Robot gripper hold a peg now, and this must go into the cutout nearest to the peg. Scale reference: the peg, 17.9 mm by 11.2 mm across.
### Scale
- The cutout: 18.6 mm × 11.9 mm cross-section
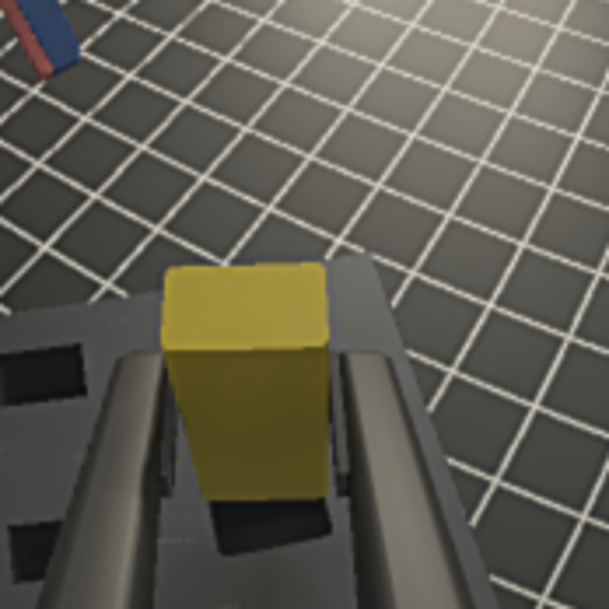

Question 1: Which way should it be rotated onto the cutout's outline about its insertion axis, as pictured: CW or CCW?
CCW
